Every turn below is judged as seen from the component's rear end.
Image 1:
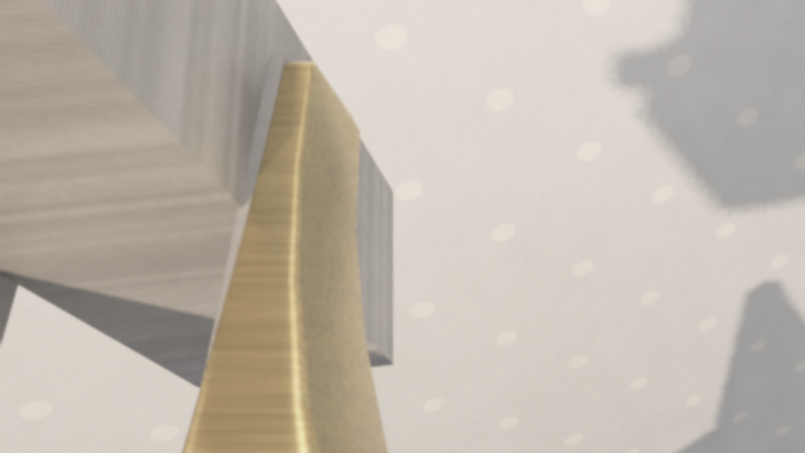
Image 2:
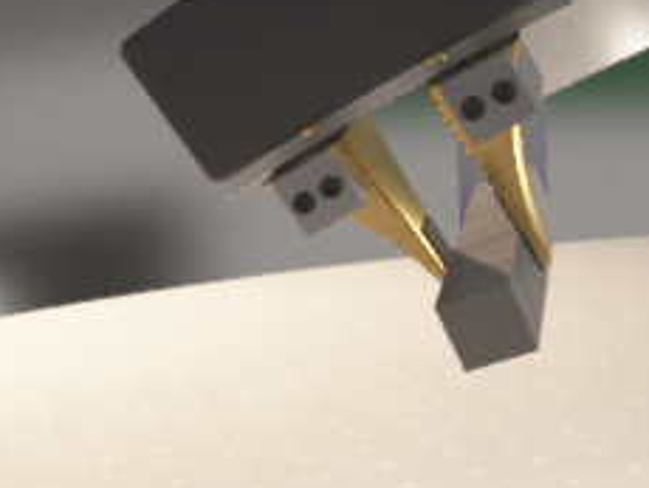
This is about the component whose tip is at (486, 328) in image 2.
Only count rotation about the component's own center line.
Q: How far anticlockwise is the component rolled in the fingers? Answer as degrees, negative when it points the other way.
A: 8

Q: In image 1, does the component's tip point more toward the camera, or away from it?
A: Away

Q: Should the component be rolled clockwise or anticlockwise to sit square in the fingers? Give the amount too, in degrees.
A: 8° clockwise
